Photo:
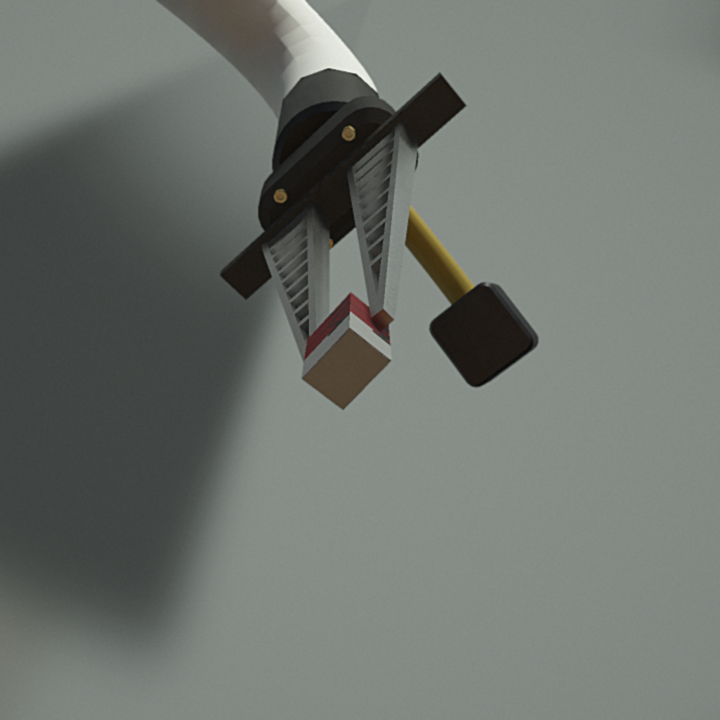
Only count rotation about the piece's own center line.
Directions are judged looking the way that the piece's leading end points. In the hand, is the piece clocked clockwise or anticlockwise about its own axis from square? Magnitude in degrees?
Clockwise, 7°

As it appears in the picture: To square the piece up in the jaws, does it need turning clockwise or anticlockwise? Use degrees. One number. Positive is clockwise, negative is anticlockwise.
7

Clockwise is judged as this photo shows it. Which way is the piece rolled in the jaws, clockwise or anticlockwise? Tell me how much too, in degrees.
Anticlockwise, 7°
